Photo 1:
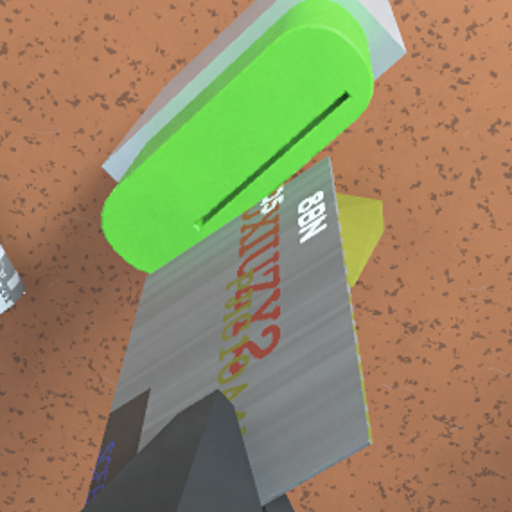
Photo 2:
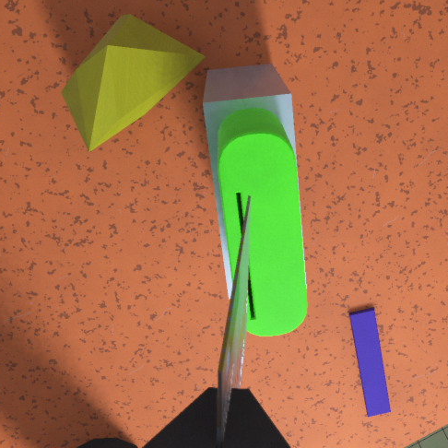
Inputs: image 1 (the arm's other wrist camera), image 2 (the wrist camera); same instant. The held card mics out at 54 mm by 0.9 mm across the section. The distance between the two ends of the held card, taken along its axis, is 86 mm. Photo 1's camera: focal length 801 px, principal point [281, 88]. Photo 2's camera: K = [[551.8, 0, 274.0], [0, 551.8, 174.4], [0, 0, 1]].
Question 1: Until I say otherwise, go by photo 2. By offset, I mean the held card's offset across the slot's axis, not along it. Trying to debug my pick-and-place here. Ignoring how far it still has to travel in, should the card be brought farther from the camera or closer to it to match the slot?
Farther
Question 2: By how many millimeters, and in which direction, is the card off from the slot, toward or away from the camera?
8 mm toward the camera
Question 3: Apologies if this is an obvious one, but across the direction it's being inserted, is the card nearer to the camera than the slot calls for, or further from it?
nearer
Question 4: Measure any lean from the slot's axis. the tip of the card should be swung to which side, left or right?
left
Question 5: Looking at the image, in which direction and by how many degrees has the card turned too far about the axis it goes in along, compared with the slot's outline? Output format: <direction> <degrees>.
clockwise 8
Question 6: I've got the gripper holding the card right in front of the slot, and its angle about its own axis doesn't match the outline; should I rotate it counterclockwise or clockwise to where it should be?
Rotate it 8° counterclockwise.
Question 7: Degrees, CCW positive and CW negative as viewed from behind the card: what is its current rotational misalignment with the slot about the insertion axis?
-8°
